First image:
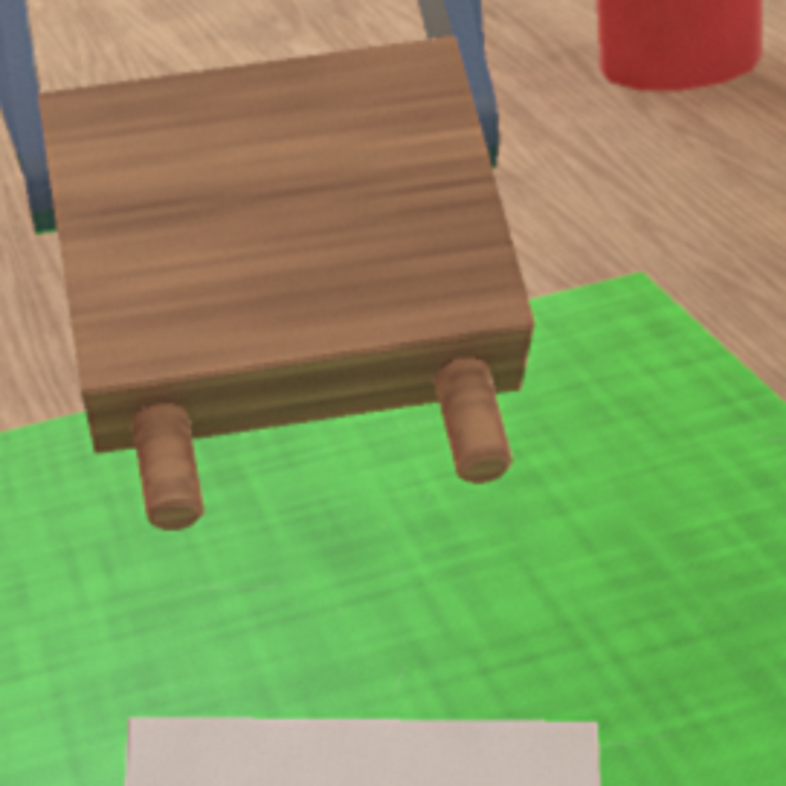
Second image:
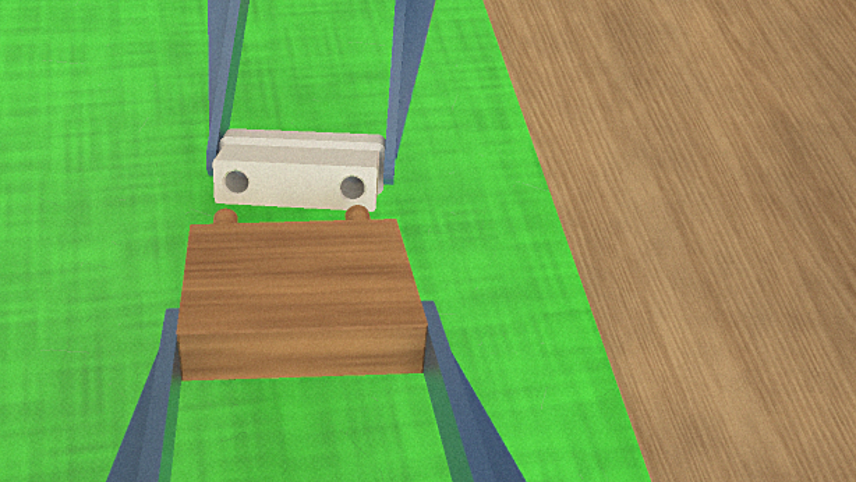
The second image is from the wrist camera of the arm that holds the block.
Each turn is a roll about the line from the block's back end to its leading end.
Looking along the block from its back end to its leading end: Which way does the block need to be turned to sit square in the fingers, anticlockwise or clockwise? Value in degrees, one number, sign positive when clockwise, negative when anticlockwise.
0
